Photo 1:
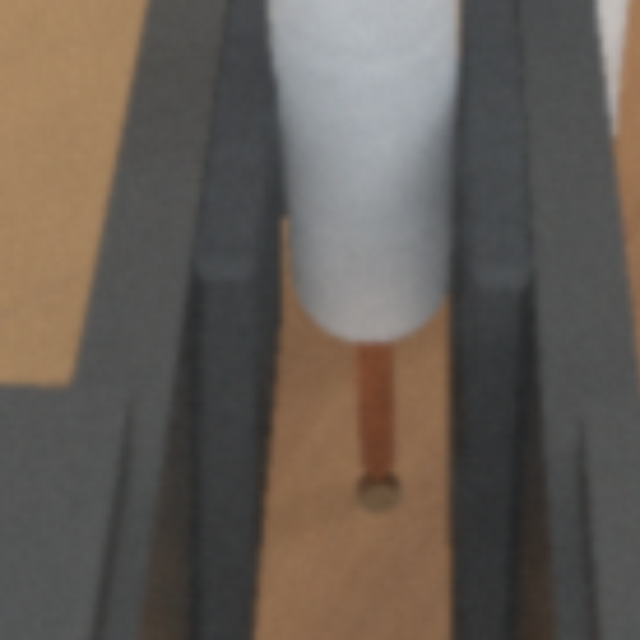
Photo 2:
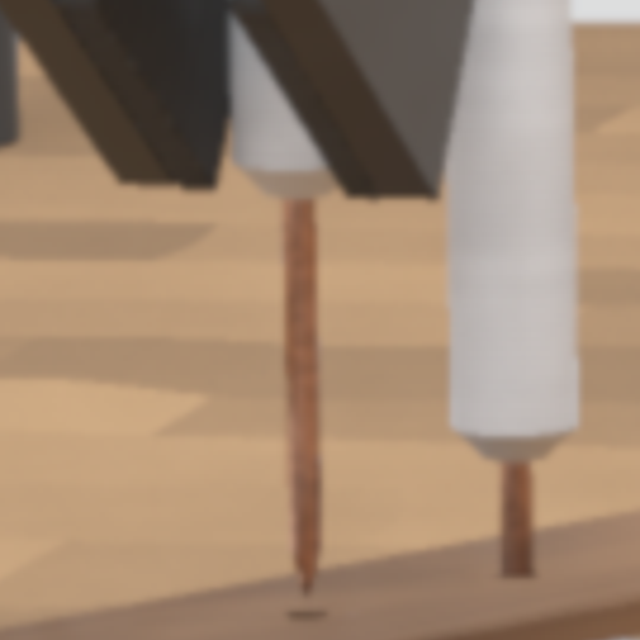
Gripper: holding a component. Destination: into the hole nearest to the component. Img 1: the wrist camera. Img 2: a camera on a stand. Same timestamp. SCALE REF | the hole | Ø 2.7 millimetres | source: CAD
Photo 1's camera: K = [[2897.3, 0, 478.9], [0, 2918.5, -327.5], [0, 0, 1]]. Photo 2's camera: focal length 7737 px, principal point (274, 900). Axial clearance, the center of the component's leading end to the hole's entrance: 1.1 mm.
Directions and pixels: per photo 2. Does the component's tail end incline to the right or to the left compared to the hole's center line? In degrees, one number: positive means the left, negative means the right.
-0.1
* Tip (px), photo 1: (378, 478)
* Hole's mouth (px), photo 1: (378, 491)
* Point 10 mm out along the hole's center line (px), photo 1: (376, 417)
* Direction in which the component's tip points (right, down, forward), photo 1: [-0.02, 0.61, 0.80]
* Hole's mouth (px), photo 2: (306, 614)
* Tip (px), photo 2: (307, 595)
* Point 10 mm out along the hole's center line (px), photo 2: (302, 449)
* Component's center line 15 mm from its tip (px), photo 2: (301, 346)
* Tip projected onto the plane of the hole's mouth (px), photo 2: (307, 613)
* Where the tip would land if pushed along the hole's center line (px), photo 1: (378, 485)
